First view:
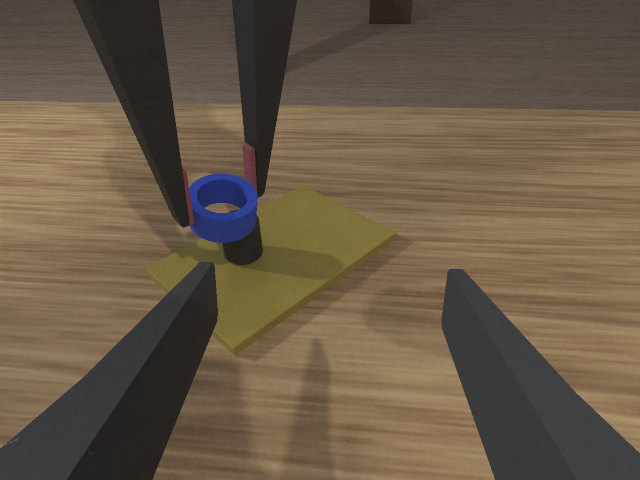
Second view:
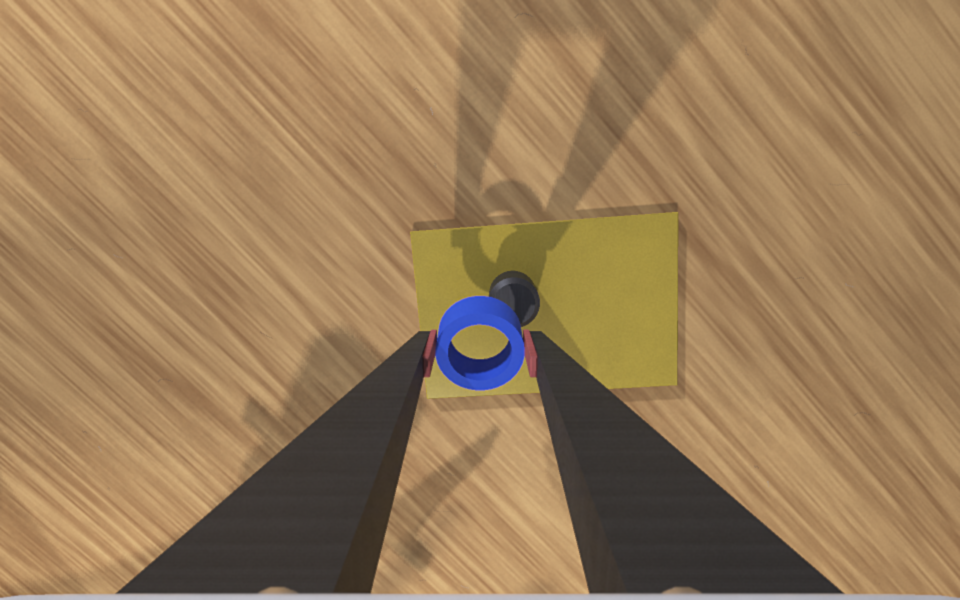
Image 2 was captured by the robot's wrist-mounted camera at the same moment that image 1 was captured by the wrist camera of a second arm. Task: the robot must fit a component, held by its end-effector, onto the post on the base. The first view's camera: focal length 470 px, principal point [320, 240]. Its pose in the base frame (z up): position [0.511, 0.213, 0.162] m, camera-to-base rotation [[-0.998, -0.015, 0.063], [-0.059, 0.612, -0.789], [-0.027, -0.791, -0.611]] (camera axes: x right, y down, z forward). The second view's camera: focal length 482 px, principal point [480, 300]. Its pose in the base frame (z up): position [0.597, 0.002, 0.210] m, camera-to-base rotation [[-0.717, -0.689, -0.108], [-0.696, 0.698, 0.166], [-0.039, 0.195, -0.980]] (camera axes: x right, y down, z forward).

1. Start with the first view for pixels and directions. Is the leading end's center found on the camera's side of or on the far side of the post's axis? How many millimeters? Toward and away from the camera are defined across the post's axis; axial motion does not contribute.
13.6 mm to the camera's side
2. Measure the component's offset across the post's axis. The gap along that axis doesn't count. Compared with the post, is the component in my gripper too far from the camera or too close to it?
It's too close to the camera.
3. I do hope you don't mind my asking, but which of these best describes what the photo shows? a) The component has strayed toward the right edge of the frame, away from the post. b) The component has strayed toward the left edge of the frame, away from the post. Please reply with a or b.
b
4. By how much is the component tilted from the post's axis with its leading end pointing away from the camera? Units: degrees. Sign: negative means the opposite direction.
11
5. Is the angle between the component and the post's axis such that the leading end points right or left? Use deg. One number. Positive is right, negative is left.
-8
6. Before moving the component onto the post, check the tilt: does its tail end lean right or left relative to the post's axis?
right
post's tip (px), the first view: [238, 218]
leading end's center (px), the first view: [222, 219]
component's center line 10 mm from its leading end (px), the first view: [222, 202]
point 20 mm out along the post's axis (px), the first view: [232, 183]
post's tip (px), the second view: [514, 304]
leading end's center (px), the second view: [479, 333]
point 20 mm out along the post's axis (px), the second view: [515, 316]
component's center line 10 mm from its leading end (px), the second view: [480, 347]
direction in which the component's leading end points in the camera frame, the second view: [0.00, -0.42, 0.91]
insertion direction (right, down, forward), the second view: [0.04, -0.19, 0.98]
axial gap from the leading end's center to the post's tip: 10.3 mm
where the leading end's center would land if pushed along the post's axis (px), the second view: [480, 326]
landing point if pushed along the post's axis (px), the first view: [225, 237]
